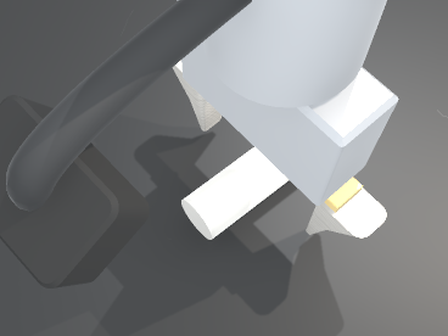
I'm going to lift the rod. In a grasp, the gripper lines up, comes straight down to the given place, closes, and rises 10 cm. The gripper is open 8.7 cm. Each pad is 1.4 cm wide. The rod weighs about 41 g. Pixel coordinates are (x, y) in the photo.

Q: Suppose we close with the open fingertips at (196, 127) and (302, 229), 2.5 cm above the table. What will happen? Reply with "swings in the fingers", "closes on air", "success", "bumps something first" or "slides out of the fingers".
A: slides out of the fingers
